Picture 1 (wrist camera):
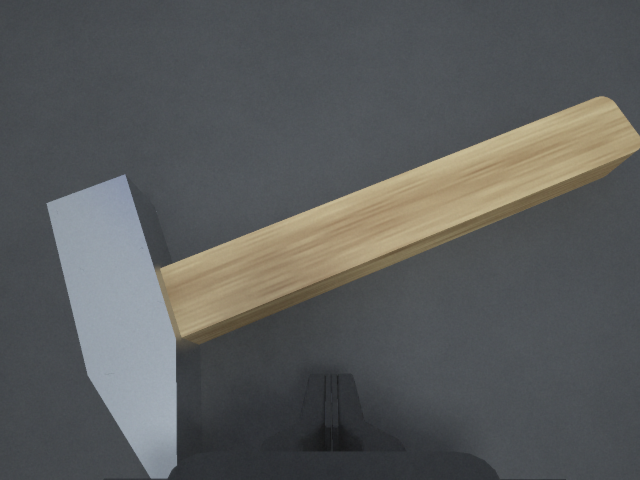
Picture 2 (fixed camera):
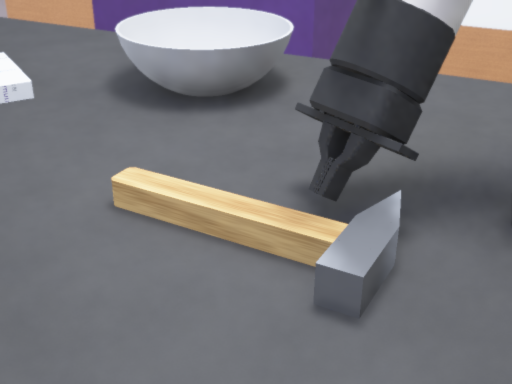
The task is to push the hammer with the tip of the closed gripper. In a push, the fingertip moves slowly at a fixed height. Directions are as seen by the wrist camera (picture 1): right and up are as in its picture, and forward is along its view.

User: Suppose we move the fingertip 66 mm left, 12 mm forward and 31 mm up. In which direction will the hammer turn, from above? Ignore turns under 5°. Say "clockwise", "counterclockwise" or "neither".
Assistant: neither

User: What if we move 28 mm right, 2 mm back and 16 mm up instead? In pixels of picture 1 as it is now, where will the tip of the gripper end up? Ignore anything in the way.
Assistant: [417, 352]

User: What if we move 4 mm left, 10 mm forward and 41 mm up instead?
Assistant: [320, 275]

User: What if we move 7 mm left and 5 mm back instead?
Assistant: [311, 405]

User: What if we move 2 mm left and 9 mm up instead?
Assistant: [325, 373]
